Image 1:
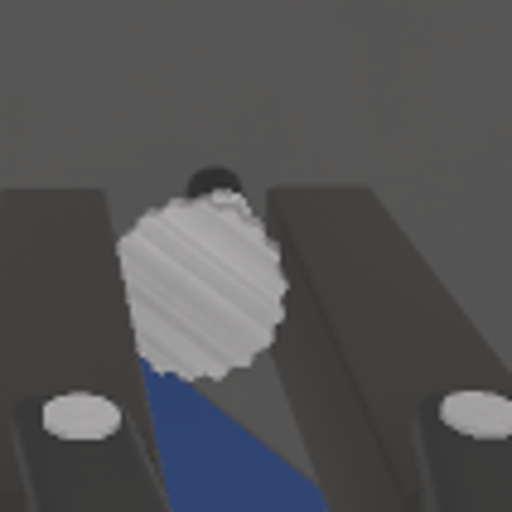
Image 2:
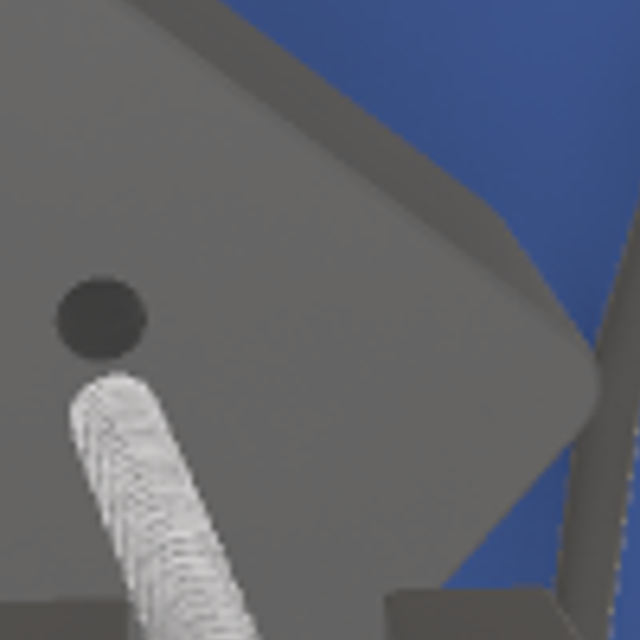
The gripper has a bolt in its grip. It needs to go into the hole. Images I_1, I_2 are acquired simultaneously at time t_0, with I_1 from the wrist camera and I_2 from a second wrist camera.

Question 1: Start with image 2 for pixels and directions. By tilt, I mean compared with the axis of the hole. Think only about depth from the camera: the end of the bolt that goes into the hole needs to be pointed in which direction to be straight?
Away from the camera
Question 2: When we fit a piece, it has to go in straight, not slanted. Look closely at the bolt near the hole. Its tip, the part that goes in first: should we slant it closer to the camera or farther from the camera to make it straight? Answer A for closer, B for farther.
B
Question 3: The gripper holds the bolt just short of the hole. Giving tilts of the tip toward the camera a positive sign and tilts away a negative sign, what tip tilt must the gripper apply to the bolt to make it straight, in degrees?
-7°
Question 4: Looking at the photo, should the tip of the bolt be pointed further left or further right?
It should be pointed further right.
